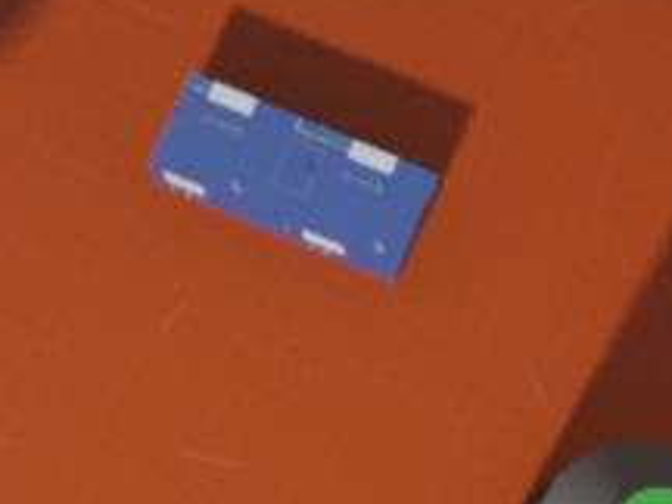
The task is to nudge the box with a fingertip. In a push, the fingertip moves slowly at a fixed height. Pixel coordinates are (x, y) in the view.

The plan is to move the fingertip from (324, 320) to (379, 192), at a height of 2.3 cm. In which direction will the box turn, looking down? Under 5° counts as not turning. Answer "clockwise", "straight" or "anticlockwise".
anticlockwise
